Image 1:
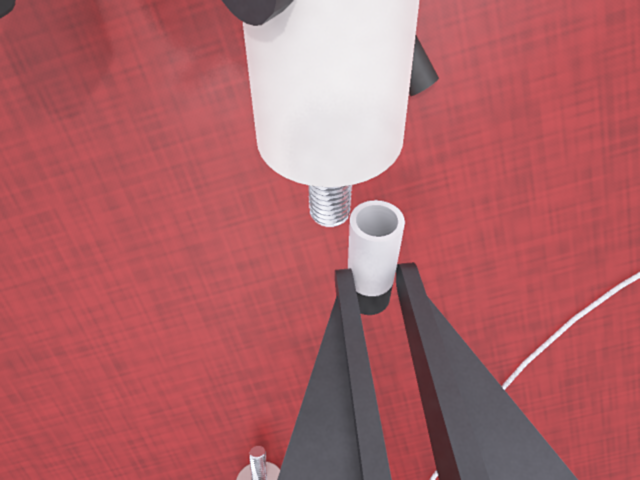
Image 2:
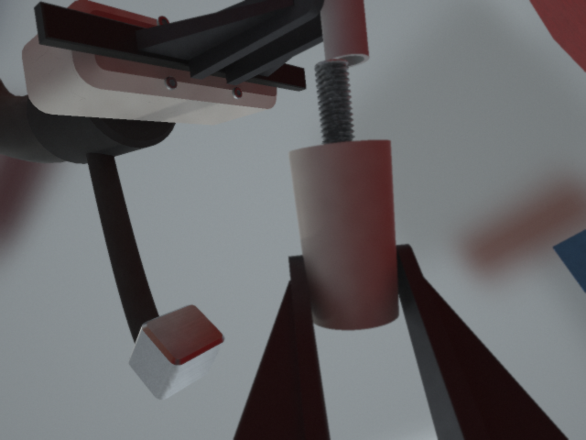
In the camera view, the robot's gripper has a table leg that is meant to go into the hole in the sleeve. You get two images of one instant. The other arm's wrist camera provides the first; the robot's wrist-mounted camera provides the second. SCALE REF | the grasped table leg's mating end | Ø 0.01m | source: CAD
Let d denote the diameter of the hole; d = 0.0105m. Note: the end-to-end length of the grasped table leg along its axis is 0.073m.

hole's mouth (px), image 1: (377, 220)
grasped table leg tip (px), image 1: (329, 212)
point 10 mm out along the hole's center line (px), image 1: (380, 191)
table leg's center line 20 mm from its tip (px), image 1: (329, 148)
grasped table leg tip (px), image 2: (331, 63)
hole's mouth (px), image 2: (347, 61)
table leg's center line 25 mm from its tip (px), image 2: (339, 152)
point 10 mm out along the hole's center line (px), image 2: (350, 94)
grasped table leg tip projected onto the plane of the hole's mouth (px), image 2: (330, 53)
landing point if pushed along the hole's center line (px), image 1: (330, 220)
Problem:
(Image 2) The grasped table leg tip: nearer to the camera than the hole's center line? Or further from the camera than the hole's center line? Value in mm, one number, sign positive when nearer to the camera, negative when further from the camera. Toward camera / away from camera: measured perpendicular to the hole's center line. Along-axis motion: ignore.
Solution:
+11
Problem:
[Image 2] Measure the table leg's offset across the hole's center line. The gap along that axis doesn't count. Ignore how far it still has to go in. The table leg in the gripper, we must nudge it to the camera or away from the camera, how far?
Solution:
Away from the camera, 11 mm.
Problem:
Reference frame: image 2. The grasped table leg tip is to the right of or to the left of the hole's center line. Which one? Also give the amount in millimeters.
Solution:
left, 5 mm
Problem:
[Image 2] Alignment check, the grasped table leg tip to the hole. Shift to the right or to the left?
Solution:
right
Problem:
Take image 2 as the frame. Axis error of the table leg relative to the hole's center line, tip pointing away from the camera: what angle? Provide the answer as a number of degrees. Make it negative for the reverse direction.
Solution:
0
